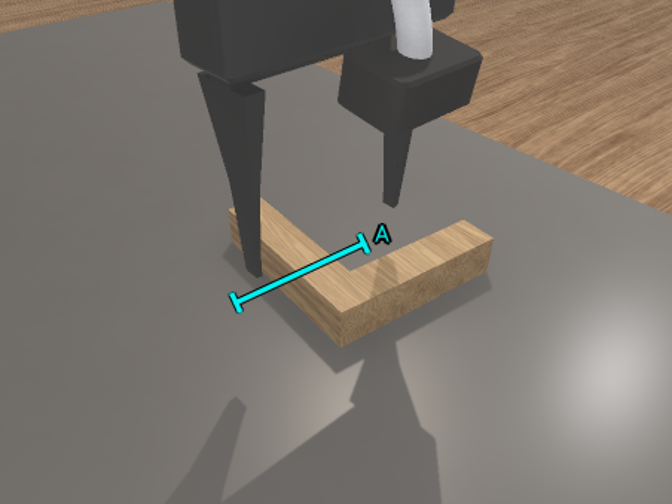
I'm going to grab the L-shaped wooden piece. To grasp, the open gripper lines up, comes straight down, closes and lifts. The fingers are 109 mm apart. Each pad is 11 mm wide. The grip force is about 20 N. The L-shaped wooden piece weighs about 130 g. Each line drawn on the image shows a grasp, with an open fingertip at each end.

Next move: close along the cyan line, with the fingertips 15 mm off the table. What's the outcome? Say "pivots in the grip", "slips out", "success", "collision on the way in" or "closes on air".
success
